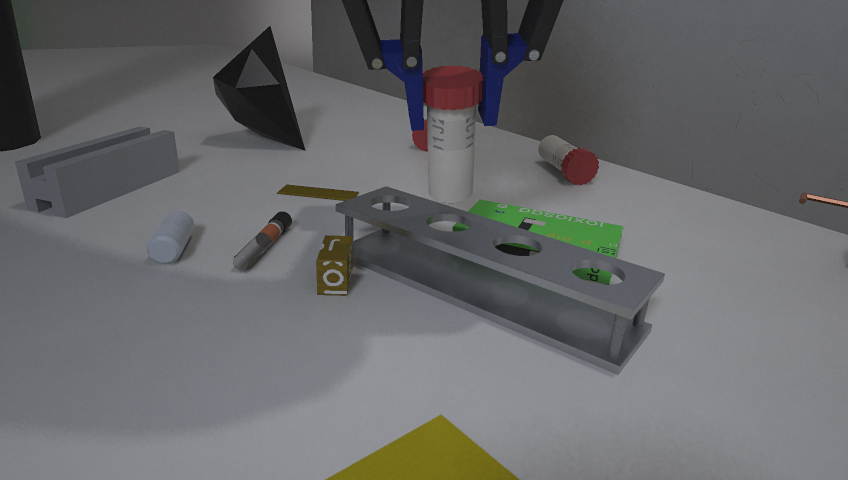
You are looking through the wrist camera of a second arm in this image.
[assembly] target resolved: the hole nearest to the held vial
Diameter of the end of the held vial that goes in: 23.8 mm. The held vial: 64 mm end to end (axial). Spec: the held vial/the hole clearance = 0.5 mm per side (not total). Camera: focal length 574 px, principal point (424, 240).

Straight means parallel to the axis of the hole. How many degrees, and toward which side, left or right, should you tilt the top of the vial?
3 degrees, right

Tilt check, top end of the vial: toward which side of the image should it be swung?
Right

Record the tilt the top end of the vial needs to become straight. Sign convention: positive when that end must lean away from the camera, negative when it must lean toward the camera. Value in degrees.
13°

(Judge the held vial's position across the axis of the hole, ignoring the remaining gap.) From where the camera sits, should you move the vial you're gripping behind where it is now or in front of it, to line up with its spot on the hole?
In front
